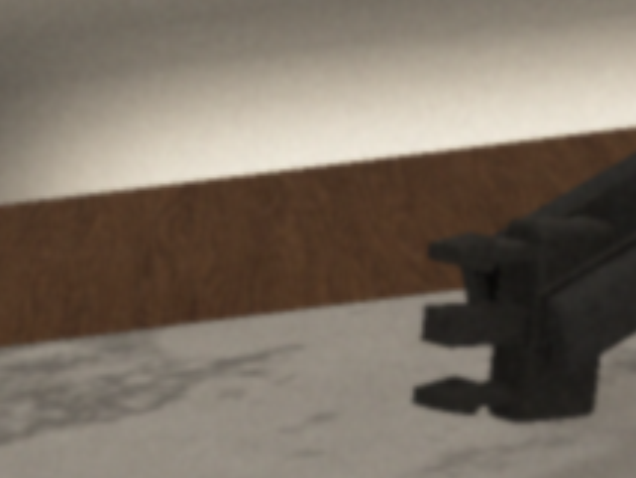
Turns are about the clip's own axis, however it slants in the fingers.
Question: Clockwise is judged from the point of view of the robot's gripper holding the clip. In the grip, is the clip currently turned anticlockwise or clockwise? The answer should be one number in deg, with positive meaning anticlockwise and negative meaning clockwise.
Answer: -11

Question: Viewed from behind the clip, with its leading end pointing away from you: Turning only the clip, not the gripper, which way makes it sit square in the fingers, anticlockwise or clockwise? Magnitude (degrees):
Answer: 11° anticlockwise
